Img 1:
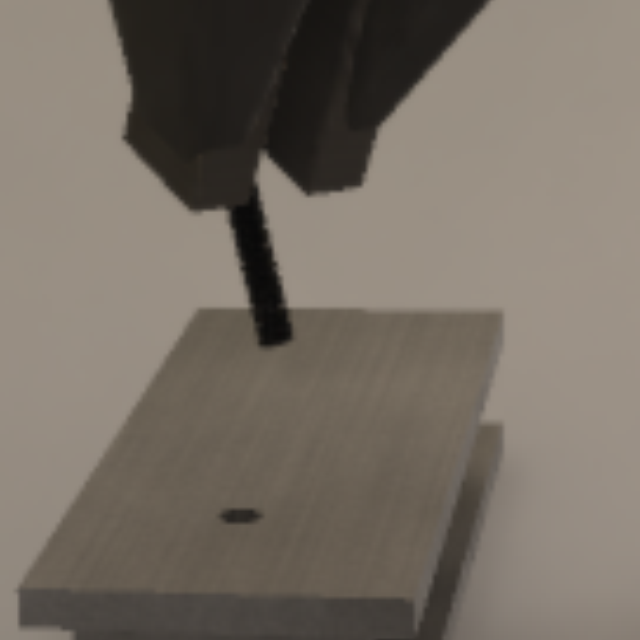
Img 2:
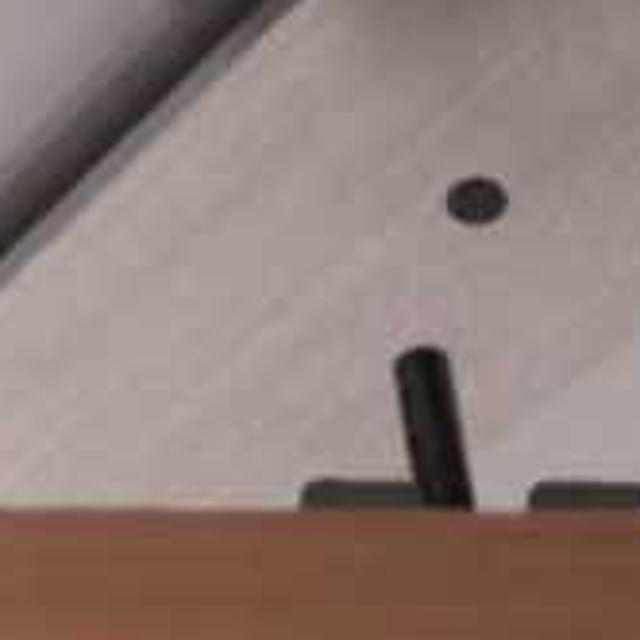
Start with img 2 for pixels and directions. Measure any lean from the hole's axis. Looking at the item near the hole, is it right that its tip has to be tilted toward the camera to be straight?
No
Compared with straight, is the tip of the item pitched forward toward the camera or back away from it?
The tip is pitched forward toward the camera.
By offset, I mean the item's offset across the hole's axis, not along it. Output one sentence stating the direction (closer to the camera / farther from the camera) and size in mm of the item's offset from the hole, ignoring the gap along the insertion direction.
The item is 1 mm closer to the camera.
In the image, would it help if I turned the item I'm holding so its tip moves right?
Yes
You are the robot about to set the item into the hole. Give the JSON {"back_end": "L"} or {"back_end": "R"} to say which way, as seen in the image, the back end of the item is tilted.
{"back_end": "R"}
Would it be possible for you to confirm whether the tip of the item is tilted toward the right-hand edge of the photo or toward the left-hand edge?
It is tilted toward the left-hand edge.
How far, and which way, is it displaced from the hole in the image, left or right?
3 mm left
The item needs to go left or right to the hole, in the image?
Right
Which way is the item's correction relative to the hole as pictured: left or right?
Right
